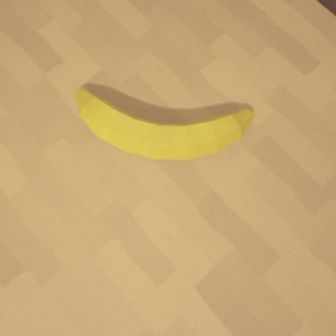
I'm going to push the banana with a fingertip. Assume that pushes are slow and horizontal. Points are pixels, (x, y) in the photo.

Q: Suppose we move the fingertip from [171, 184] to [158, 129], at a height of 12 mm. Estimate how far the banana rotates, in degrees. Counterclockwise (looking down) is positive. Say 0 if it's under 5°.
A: 0
